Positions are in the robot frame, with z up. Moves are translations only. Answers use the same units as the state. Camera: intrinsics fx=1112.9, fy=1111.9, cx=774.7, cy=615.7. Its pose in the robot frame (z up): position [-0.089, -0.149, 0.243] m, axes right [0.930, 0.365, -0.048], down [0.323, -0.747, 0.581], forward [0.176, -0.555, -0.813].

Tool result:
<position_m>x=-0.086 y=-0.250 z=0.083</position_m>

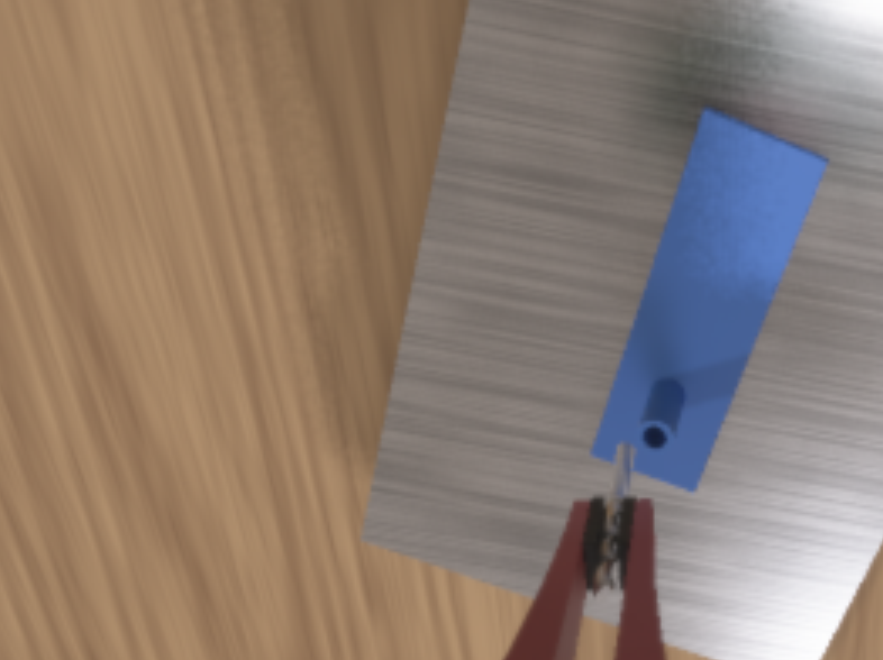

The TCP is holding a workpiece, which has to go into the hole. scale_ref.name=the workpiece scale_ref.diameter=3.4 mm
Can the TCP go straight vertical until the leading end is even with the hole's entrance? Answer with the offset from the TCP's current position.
x=0.000 y=0.000 z=-0.025
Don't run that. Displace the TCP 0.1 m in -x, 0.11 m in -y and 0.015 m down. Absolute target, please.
x=-0.186 y=-0.360 z=0.068
